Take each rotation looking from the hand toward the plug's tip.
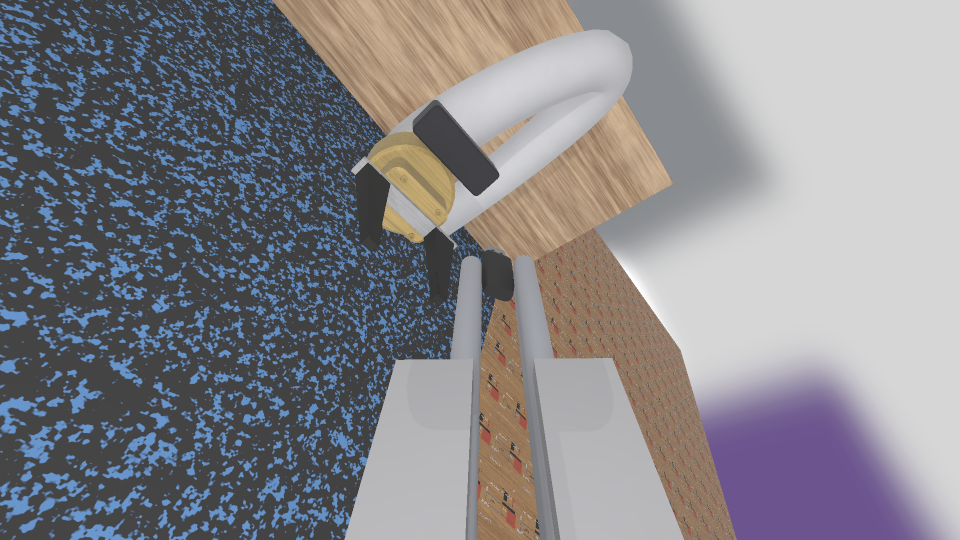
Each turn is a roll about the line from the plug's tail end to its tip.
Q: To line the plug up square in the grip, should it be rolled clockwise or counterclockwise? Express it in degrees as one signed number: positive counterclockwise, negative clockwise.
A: 25
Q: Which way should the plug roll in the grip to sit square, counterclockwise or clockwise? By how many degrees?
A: counterclockwise, 25°
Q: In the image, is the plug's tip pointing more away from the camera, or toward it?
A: away
